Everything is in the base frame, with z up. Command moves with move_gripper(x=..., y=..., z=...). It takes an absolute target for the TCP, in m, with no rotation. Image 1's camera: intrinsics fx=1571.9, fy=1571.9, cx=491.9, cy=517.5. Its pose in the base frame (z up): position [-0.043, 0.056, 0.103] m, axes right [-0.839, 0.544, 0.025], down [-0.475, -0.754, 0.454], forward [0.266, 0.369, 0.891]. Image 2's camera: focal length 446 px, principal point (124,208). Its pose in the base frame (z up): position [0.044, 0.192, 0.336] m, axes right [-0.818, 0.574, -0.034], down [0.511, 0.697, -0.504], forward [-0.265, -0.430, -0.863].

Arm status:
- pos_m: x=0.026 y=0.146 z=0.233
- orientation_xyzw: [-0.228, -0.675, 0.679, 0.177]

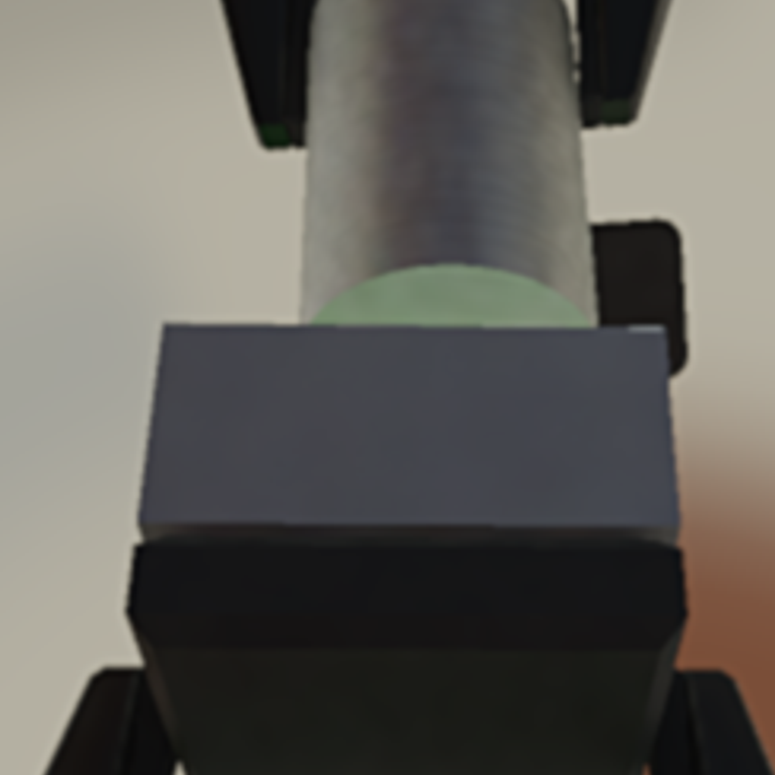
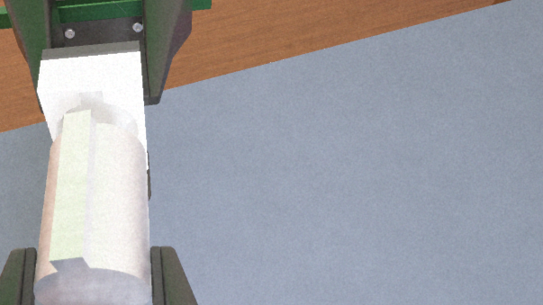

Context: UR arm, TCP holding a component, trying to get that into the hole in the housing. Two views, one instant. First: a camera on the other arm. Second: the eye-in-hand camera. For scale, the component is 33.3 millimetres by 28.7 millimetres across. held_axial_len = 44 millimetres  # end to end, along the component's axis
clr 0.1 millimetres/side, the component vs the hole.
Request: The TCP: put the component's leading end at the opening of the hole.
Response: move_gripper(x=0.015, y=0.126, z=0.216)
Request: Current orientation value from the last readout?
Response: [-0.228, -0.675, 0.679, 0.177]
